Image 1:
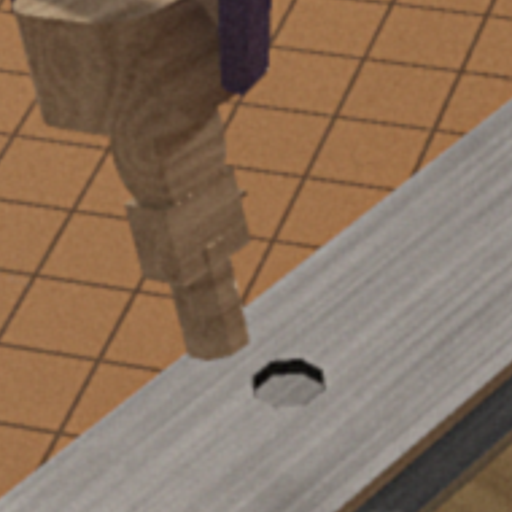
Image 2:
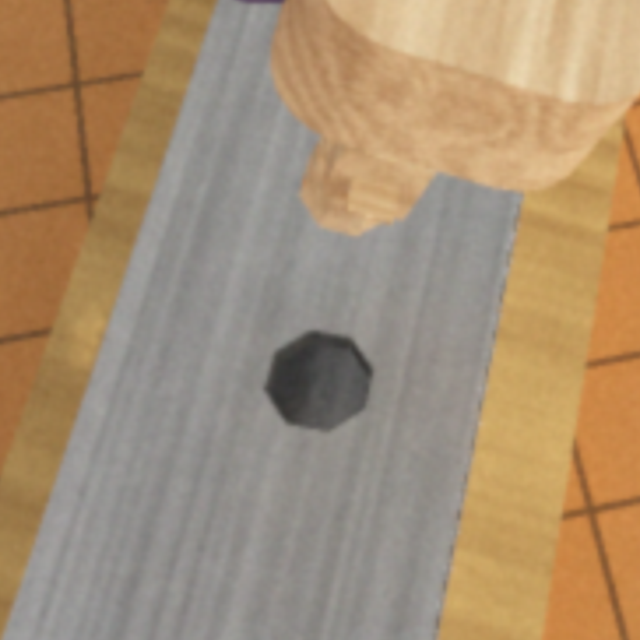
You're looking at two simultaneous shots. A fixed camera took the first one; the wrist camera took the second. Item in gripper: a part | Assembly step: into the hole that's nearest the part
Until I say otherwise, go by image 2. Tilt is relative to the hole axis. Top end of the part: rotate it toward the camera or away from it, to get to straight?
Away
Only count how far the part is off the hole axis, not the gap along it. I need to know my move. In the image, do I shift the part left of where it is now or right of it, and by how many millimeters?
Left of it, 4 mm
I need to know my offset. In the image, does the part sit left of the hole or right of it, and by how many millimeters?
Right of it, 4 mm
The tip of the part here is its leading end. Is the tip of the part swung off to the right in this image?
No.
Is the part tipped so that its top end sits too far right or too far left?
right
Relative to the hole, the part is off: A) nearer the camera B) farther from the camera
B
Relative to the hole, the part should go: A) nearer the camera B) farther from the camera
A
